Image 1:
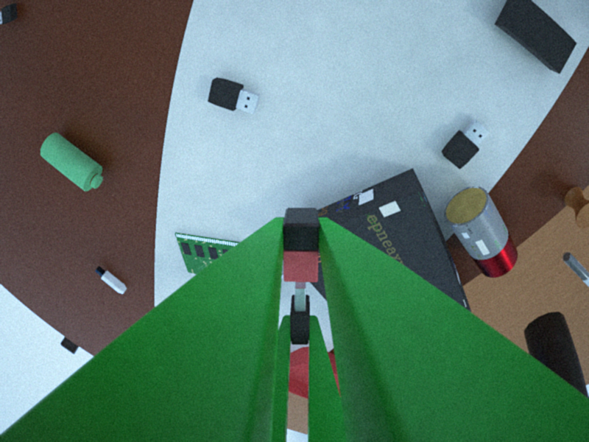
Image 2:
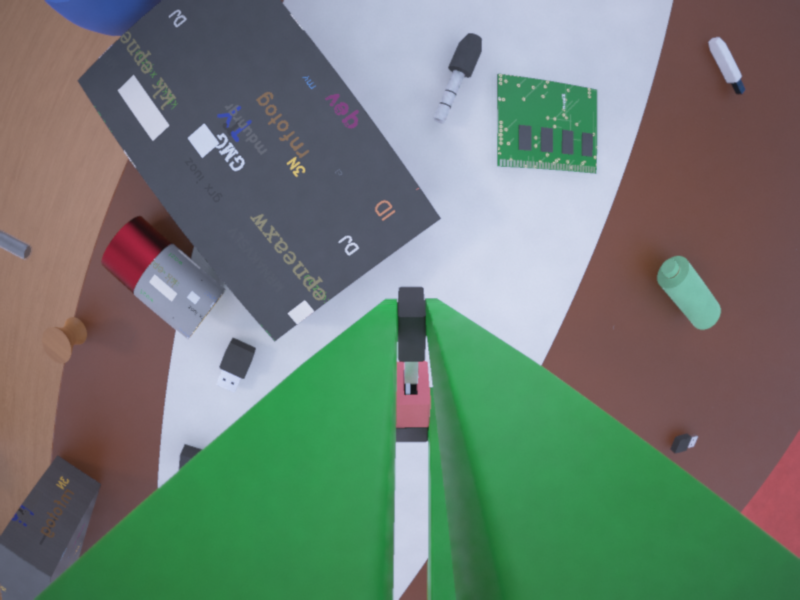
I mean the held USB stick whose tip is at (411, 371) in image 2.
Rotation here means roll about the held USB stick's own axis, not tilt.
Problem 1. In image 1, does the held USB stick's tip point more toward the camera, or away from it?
toward
